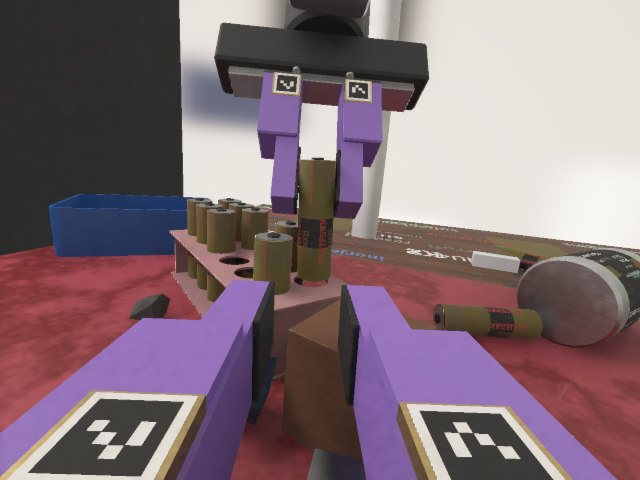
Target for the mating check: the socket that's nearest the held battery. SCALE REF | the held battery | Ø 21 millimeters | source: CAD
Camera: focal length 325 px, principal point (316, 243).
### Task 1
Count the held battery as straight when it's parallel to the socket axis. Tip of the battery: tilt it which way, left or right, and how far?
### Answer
3° to the left

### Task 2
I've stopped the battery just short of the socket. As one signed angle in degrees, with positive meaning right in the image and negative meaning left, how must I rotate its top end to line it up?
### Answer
3°

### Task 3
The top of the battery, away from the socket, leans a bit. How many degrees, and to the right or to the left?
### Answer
3° to the left

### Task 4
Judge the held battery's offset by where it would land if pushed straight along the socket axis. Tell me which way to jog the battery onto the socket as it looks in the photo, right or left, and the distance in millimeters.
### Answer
Left, 1.6 millimeters

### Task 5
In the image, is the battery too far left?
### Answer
No
